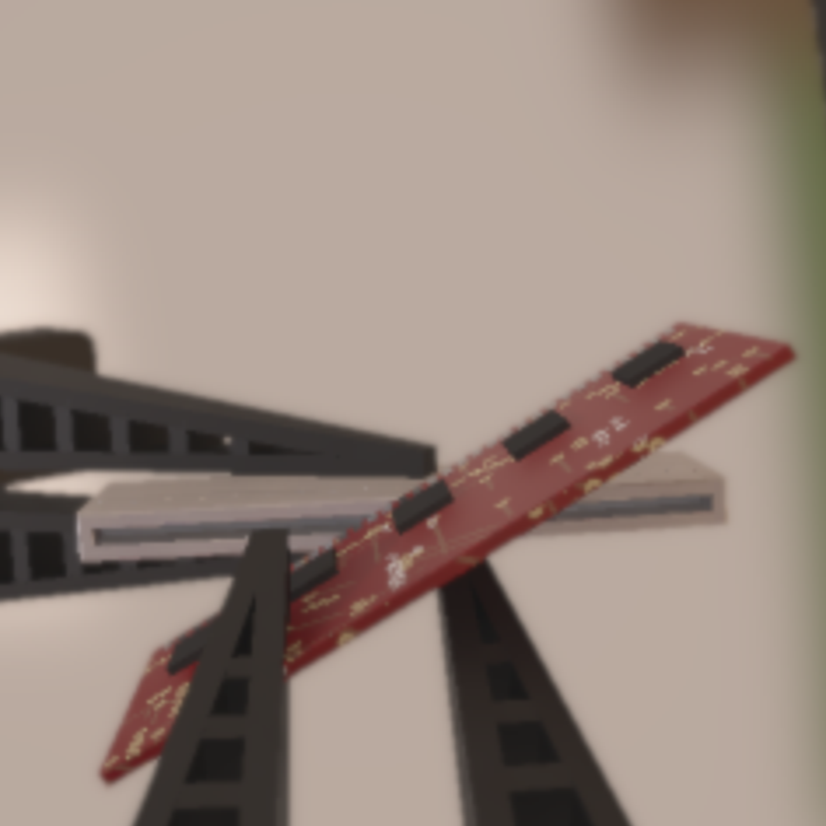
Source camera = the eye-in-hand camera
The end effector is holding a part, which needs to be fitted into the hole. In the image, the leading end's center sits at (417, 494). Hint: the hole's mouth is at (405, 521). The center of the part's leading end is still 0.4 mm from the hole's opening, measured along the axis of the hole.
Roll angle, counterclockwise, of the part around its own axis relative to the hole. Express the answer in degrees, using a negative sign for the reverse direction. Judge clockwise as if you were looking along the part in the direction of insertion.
29
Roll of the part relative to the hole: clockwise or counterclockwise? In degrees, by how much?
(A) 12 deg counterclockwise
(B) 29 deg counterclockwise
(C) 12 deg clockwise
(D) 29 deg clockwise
B
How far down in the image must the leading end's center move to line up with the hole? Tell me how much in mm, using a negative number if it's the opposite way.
3.3
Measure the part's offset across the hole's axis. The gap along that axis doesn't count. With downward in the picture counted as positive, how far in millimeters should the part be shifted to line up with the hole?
+3.3 mm
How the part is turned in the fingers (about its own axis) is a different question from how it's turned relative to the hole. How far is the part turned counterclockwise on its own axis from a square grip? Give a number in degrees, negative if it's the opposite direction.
29
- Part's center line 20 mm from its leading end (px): (429, 526)
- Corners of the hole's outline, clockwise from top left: (102, 529), (702, 495), (703, 511), (103, 545)
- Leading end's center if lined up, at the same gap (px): (405, 522)
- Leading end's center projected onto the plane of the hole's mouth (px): (417, 493)
